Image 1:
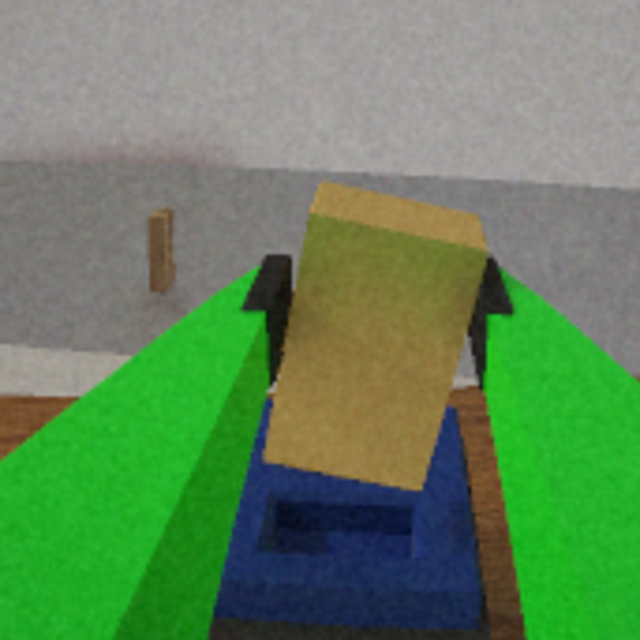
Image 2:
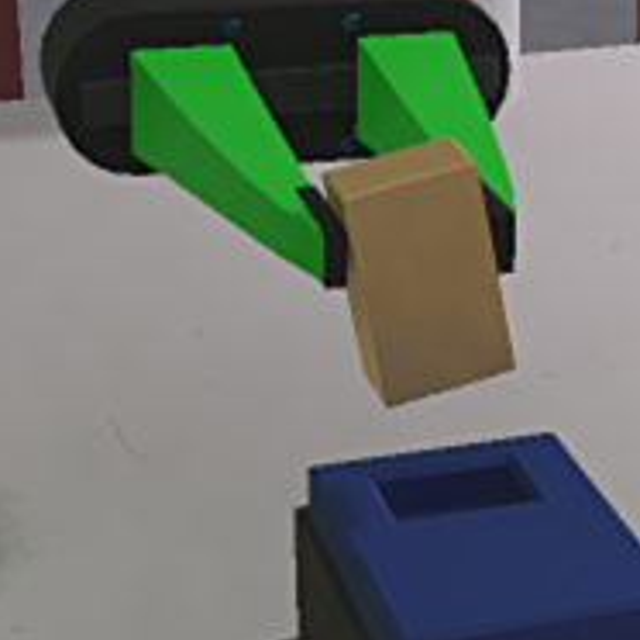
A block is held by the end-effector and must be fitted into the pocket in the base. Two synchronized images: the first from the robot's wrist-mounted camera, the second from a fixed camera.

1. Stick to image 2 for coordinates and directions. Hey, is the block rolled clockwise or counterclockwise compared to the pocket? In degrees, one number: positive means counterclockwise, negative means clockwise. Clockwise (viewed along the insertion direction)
0
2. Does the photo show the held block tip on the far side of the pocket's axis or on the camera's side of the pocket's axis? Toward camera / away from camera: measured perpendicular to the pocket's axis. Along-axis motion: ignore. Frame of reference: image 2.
far side
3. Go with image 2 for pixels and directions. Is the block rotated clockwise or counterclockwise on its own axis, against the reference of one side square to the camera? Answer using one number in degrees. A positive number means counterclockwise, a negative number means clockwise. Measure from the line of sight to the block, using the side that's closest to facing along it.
12
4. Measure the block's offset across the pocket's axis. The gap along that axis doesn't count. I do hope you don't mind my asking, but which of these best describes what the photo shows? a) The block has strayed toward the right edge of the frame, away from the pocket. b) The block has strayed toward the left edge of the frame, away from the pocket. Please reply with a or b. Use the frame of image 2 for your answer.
b
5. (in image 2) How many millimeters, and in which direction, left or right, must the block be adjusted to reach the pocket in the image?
2.8 mm, right
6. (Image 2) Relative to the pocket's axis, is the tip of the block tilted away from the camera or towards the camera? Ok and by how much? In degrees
away, 2°
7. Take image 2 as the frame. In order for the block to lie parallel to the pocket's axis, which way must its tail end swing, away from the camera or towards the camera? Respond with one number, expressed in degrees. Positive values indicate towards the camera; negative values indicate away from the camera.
-2
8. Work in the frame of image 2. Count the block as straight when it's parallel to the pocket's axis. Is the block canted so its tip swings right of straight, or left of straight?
Right
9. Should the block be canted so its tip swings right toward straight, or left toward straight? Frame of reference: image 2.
Left
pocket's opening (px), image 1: (343, 523)
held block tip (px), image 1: (344, 452)
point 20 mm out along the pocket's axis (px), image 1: (344, 448)
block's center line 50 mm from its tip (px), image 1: (398, 221)
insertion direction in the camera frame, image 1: [-0.05, 0.95, 0.32]
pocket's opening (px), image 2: (453, 486)
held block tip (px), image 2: (439, 374)
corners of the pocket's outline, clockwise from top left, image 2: (373, 476), (506, 456), (535, 497), (397, 517)
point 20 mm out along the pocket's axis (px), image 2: (452, 406)
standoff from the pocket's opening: 24.1 mm
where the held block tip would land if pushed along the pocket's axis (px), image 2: (441, 469)
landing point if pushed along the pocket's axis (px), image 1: (342, 546)
